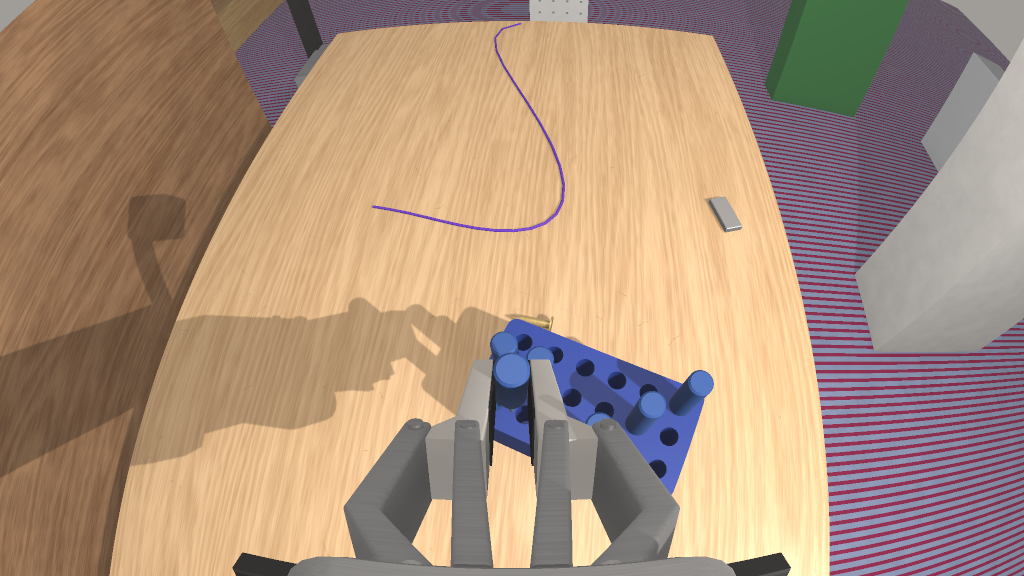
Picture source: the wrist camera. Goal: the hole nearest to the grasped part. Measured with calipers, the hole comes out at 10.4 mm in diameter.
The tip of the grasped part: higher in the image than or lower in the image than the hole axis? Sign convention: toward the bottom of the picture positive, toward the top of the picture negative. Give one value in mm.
2

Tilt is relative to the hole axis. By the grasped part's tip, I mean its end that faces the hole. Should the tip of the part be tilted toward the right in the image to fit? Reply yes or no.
yes

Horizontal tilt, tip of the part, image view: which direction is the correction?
Right

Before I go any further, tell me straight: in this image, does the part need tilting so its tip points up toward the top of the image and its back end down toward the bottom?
No

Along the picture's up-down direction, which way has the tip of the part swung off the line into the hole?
Upward
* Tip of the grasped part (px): (511, 410)
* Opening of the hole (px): (524, 414)
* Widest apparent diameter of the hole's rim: 20 px
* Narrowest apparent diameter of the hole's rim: 19 px
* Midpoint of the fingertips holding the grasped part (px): (511, 384)
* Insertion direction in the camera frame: [0.06, 0.51, 0.86]
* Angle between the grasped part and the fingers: 40 degrees
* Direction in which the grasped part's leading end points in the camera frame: [0.00, 0.46, 0.89]
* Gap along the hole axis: 14 mm
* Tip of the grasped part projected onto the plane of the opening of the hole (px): (513, 417)
